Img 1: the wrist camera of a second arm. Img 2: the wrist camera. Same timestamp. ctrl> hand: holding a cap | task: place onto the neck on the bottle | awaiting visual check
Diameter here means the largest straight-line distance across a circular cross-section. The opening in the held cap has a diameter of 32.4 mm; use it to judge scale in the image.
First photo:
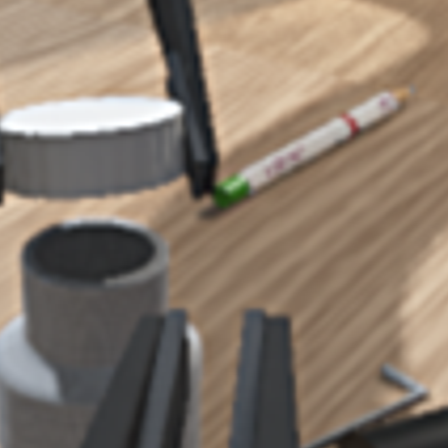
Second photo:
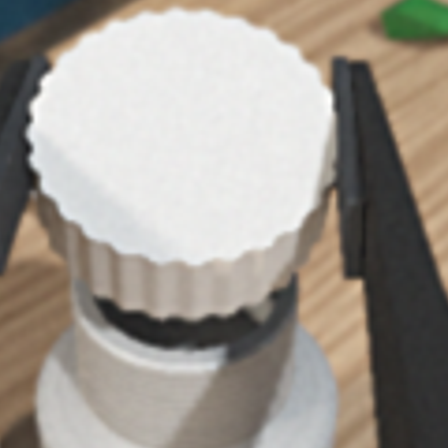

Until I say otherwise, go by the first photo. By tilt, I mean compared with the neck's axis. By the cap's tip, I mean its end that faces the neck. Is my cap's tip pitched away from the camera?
No.
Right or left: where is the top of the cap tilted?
left
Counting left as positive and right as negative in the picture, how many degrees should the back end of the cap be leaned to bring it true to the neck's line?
-4°
